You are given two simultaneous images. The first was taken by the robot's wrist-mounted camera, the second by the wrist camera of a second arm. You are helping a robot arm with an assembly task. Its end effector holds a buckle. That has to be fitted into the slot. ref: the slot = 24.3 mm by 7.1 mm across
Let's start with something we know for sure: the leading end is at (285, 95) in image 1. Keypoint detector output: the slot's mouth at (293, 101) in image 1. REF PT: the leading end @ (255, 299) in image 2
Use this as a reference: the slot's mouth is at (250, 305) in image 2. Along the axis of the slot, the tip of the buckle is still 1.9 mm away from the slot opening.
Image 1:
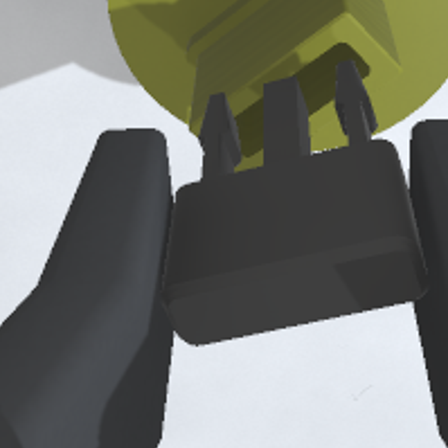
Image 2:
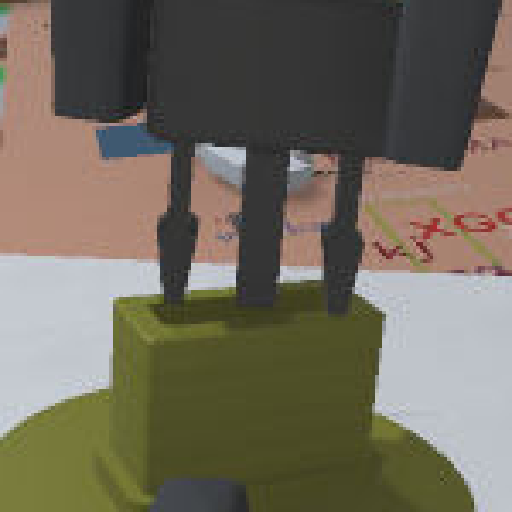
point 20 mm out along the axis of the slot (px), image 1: (298, 198)
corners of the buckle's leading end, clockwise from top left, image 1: (208, 95), (352, 58), (364, 94), (222, 129)
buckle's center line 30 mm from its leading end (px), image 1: (292, 256)
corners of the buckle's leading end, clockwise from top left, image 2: (165, 283), (342, 295), (347, 315), (162, 303)
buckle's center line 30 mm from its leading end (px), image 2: (278, 41)
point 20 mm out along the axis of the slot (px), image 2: (264, 141)
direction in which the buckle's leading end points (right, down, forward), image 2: [-0.12, 0.95, 0.30]
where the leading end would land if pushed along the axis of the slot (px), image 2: (253, 314)
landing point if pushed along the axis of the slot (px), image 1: (285, 87)
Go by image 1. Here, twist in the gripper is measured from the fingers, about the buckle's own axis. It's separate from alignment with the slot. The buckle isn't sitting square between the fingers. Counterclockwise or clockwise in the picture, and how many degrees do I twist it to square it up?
Clockwise, 15°
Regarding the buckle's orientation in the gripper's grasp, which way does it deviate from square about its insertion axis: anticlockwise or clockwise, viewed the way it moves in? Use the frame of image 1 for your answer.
Anticlockwise
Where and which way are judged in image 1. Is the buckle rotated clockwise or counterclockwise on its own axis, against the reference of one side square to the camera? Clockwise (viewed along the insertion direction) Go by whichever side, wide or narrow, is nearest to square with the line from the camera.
counterclockwise
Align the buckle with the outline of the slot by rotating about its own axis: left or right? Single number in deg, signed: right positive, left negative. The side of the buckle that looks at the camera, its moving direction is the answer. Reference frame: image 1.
-24
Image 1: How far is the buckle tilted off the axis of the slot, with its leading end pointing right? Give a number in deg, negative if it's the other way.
0
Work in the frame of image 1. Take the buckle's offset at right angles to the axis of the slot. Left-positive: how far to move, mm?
-1.0 mm
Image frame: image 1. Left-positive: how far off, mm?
1.0 mm
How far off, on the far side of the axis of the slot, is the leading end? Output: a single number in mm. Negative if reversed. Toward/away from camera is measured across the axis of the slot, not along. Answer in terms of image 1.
-2.5
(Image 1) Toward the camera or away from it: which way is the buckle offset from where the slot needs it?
Toward
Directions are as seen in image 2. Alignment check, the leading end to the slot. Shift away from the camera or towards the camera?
away
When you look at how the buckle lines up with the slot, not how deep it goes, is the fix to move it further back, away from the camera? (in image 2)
Yes
